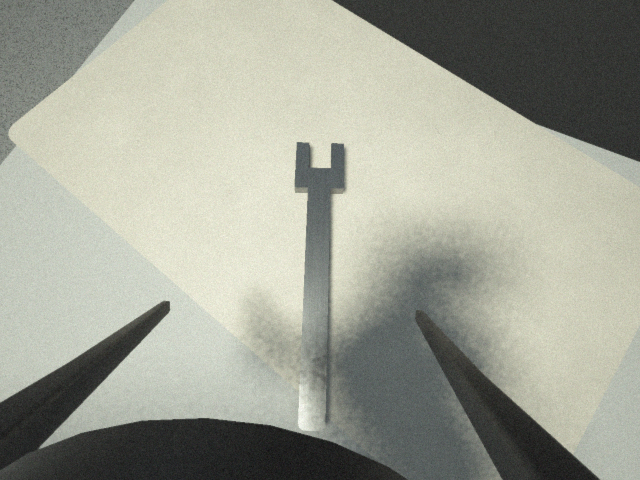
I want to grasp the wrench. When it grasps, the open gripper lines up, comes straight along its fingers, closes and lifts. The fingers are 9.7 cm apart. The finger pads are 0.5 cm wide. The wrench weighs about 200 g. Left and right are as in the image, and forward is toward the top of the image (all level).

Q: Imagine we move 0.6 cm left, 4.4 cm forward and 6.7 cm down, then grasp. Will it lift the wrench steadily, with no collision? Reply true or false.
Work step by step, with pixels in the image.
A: Open fingertips: (211, 246) and (371, 252)
Their height above the table: 1.1 cm
Way in: clear.
Between the pads: nothing. They close 0.1 cm short of it.
Answer: false

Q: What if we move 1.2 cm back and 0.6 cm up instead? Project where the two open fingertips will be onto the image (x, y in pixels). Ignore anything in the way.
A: (159, 336) and (422, 345)

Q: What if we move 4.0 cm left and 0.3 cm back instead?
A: (66, 313) and (314, 322)

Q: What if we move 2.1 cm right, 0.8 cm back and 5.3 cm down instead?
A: (246, 333) and (430, 340)

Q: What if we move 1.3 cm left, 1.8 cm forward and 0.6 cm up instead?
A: (137, 258) and (383, 266)

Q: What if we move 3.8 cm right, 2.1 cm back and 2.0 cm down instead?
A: (270, 361) and (495, 369)
